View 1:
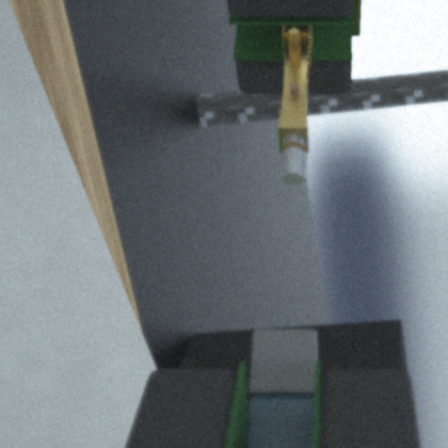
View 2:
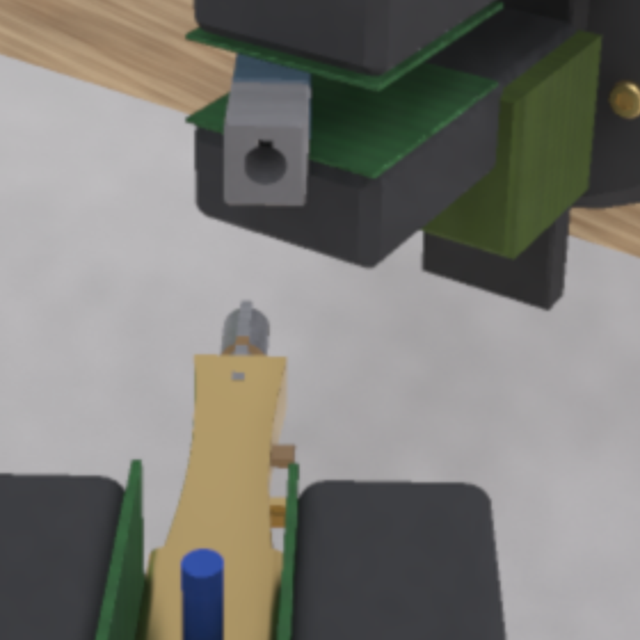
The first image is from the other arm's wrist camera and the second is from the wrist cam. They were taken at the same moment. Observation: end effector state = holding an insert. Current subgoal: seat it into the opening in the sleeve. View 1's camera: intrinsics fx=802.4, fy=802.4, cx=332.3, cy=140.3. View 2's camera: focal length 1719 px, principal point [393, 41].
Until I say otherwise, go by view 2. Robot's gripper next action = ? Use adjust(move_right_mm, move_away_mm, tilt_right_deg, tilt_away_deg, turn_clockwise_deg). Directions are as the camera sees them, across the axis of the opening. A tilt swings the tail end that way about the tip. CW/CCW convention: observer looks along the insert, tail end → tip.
adjust(0.0, 0.0, 0, 0, 0)
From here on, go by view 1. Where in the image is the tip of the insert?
[292, 179]
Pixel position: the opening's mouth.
[286, 339]
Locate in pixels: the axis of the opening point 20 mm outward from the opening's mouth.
[290, 224]
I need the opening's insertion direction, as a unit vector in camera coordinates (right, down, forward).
[0.00, 0.79, -0.62]
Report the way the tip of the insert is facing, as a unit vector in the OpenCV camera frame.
[0.00, 0.79, -0.62]
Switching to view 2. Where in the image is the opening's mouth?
[265, 165]
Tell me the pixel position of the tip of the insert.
[246, 326]
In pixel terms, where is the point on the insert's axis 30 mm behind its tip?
[219, 573]
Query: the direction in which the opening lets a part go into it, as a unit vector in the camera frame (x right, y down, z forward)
[-0.02, -0.38, 0.92]
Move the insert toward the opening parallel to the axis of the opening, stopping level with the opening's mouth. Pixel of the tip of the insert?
[265, 165]
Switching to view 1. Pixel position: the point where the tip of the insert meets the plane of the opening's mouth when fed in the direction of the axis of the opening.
[286, 339]
